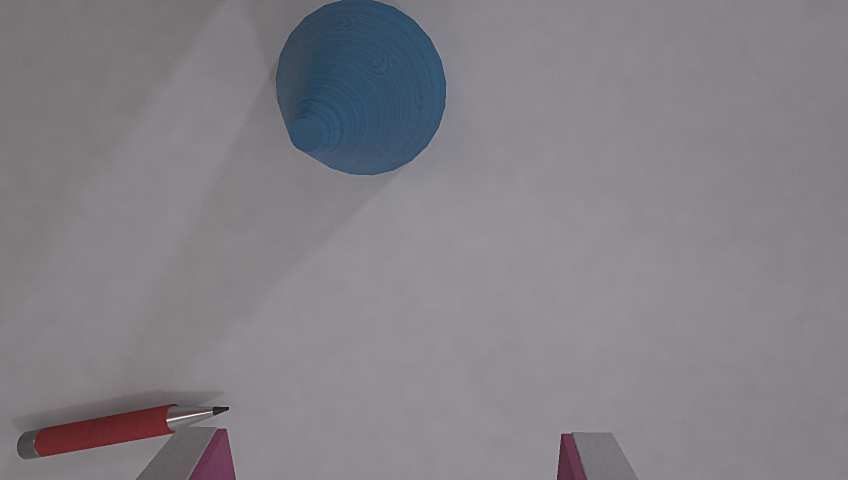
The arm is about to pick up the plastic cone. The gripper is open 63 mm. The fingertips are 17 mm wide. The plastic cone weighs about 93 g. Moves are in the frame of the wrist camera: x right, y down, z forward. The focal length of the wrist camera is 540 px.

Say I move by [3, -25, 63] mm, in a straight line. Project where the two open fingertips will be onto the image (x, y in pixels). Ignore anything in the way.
[312, 299] and [515, 300]

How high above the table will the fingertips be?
58 mm

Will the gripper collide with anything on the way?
No
